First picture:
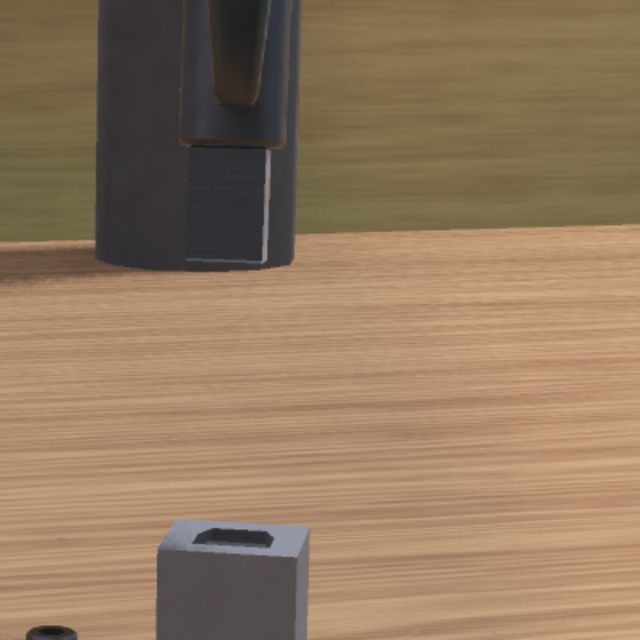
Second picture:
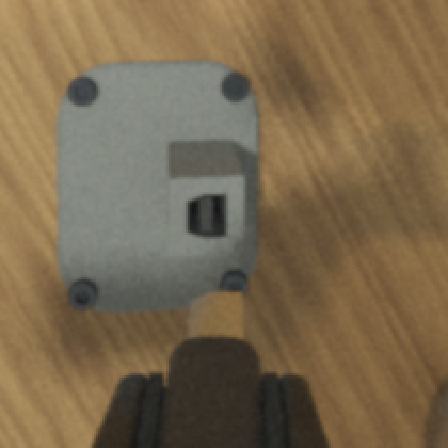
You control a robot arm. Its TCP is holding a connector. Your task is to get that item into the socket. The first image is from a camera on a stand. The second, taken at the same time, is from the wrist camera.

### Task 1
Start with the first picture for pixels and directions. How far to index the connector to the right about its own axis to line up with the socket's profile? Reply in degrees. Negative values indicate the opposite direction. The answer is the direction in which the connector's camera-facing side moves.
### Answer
0
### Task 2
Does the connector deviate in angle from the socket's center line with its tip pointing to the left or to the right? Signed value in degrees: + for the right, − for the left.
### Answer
-1
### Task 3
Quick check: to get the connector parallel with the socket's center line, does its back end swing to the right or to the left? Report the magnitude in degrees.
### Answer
Left, 1°
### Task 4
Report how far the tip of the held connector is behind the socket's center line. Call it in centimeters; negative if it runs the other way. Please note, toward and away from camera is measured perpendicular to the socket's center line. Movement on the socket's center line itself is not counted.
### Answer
0.11
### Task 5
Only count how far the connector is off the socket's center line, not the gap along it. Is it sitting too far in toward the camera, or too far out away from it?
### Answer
Too far out away from it
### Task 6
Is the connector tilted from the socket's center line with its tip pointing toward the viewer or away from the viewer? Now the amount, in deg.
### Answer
Toward, 7°
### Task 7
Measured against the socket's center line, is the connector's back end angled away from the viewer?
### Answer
Yes
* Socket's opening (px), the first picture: [235, 537]
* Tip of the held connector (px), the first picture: [227, 261]
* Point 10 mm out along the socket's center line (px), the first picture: [237, 445]
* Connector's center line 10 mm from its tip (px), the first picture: [231, 165]
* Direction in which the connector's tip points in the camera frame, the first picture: [-0.03, 1.00, 0.06]
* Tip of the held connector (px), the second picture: [216, 318]
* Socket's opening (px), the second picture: [207, 216]
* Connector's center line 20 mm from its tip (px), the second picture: [212, 424]
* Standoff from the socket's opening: 2.95 cm
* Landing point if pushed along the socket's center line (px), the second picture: [202, 224]
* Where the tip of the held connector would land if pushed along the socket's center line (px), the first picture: [221, 534]
